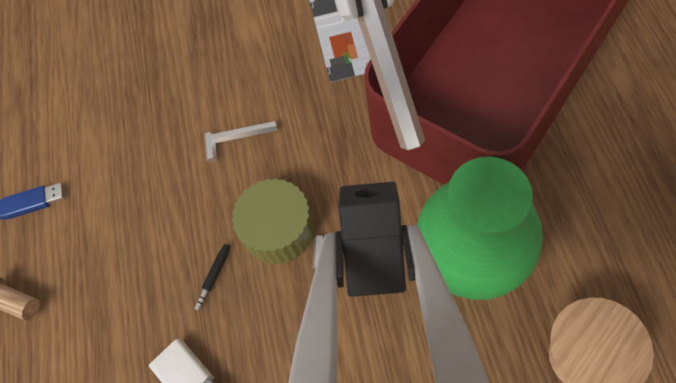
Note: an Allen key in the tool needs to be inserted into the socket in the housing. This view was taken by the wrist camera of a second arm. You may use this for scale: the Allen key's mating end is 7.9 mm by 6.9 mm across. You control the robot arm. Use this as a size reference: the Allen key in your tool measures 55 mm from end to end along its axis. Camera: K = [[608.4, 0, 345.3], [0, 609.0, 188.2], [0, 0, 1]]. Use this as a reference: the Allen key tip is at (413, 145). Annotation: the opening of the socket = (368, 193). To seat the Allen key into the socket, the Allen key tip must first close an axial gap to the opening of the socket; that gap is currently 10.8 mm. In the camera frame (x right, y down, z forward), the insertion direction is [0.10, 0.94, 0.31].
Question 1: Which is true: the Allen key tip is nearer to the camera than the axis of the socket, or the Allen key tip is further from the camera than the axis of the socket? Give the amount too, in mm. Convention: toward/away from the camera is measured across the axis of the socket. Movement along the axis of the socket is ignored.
11 mm further
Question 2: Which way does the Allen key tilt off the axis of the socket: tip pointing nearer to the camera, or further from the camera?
Further
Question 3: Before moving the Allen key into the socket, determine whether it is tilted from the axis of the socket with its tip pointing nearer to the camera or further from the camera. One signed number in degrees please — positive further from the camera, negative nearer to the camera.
9
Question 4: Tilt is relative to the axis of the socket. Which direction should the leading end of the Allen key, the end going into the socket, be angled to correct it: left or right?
left
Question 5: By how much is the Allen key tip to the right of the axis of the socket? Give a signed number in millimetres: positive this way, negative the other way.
15
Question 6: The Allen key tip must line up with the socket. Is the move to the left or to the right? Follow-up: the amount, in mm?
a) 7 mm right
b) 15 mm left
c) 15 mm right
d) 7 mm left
b
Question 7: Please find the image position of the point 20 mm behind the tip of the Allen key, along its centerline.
(394, 86)
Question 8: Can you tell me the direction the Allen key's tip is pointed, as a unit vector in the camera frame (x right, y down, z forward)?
[0.33, 0.84, 0.42]
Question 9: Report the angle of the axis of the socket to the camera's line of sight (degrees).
71
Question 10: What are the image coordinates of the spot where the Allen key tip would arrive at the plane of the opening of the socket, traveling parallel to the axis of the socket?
(415, 178)
